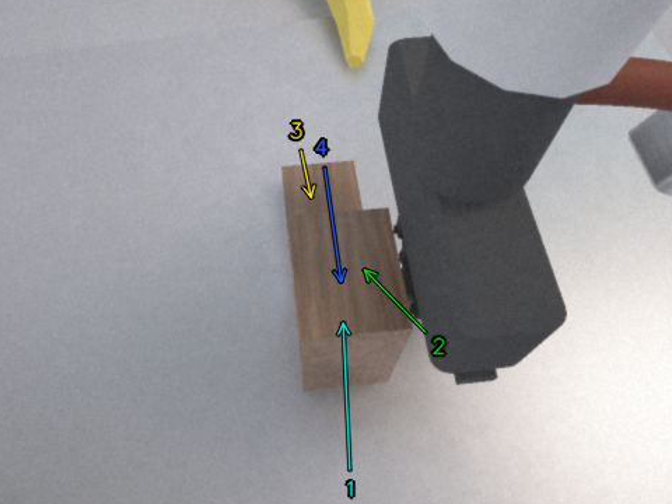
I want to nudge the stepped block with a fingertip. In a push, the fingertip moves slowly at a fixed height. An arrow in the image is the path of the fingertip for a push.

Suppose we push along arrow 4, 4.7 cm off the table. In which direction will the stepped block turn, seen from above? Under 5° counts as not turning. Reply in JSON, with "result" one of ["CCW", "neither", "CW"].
{"result": "neither"}
